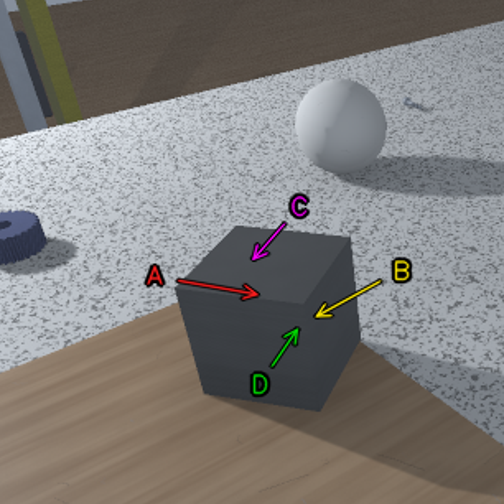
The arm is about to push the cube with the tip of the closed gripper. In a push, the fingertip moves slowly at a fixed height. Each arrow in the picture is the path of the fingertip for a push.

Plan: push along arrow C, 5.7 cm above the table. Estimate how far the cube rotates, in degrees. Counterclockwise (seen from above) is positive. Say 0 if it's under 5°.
19
